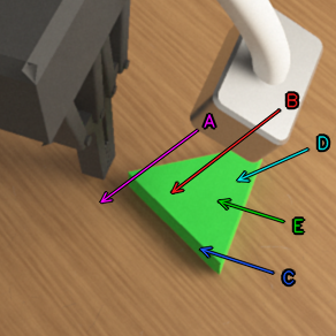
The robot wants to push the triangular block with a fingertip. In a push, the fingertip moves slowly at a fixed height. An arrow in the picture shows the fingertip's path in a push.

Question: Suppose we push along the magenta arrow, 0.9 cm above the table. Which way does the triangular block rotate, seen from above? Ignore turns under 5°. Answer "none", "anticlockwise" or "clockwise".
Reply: anticlockwise
